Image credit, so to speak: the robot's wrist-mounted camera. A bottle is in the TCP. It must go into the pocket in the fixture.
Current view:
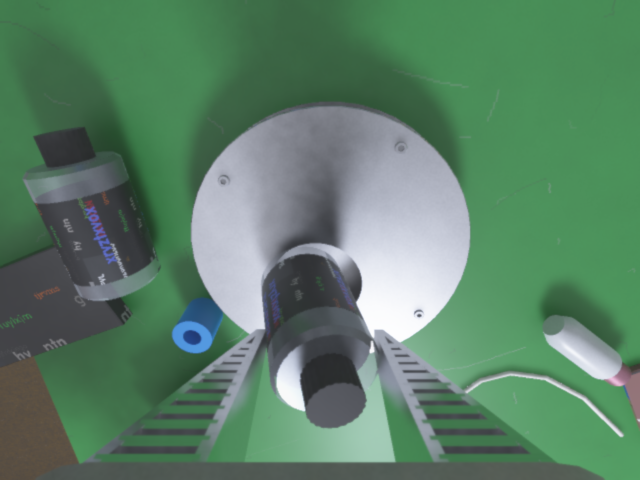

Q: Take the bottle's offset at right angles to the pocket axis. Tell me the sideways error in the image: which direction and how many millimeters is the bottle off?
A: Left, 7.2 mm
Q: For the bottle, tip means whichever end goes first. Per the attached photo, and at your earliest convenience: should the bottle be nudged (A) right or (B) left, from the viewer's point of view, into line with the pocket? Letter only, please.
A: A
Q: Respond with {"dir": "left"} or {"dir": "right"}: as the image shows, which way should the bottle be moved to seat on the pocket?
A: {"dir": "right"}
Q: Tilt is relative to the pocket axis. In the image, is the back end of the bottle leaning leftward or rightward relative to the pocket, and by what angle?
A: Rightward, 13.3°
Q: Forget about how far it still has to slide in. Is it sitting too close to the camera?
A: Yes
